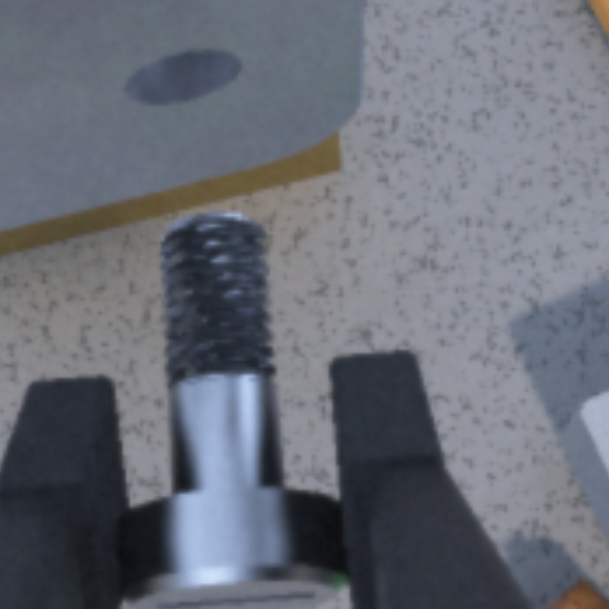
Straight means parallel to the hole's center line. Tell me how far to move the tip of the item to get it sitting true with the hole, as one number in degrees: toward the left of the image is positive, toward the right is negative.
9°

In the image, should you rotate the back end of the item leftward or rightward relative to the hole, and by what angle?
Rightward, 9°

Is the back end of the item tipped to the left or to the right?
left

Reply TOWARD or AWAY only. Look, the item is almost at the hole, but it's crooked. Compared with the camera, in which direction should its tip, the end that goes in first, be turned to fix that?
TOWARD

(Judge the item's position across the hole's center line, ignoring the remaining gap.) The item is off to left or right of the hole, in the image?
Left

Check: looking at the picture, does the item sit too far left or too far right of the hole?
Too far left
